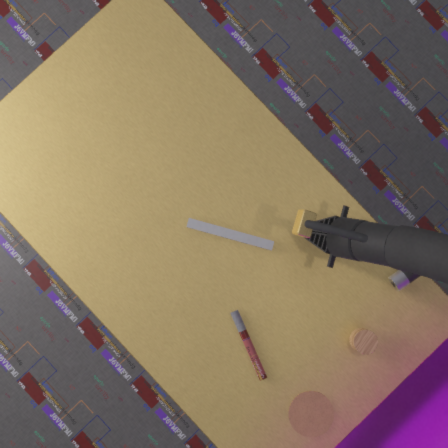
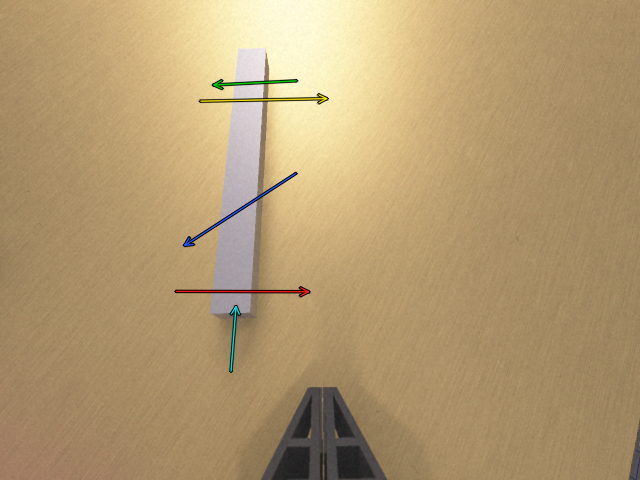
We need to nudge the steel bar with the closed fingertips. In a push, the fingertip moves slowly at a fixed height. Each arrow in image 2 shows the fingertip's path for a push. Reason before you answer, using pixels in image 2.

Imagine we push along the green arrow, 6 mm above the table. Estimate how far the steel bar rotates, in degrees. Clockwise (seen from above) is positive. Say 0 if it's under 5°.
Center of mass: [246, 165]
Path: [296, 80] to [213, 84]
Looking along the push, its line passes 66 mm right of the center of mass.
Pushing on the right turns it counterclockwise.
Answer: -26
